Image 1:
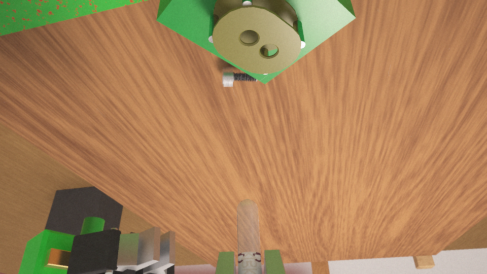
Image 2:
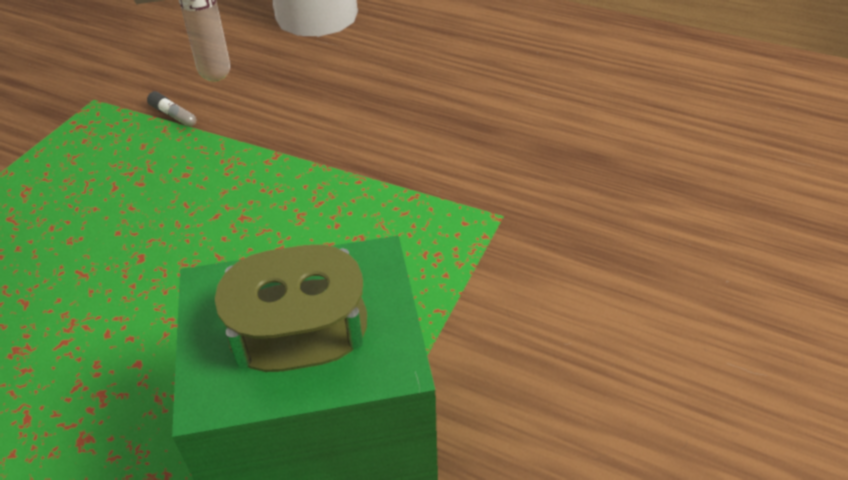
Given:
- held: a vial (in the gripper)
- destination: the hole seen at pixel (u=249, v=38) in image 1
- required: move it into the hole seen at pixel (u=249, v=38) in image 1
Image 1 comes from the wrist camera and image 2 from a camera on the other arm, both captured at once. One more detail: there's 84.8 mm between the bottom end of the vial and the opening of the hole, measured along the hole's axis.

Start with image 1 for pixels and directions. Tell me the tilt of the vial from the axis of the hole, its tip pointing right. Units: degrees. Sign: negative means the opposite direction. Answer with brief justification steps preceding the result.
Tip at (246, 200)
20 mm back along its center line: (249, 254)
If it were straight, that would be at (248, 254)
The difference has a component of 1.1 px right
At about 2.84 px/mm, that's 1.1 / 2.84 = 0.4 mm
Its tail end leans asin(0.4 / 20) = 1° that way, so its tip points left
Answer: -1
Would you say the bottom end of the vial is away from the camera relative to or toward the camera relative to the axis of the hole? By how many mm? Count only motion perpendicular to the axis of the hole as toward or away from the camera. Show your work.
Image 1: tip at (246, 200), hole at (249, 38)
Image 2: tip at (216, 78), hole at (270, 289)
Let g be the gap along the axis, d the offset away from image 1's camera, and s the offset to the right in image 1
s ≈ -3.0 mm
In image 1 it looks 59.6 mm out along the axis: 0.67 g + 0.75 d + 0.01 s = 59.6
In image 2 it looks 53.7 mm out along the axis: 0.68 g - 0.6 d + 0.42 s = 53.7
Solving: g = 84.4 mm, d = 4.1 mm
Answer: Away, 4.1 mm
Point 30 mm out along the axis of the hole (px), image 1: (250, 83)
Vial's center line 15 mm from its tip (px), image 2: (203, 22)
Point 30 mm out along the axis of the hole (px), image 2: (254, 224)
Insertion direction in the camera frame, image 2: [0.03, 0.70, 0.71]
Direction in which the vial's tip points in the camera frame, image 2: [0.01, 0.71, 0.70]
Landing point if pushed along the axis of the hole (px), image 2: (273, 301)
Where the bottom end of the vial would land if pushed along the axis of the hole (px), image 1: (243, 44)
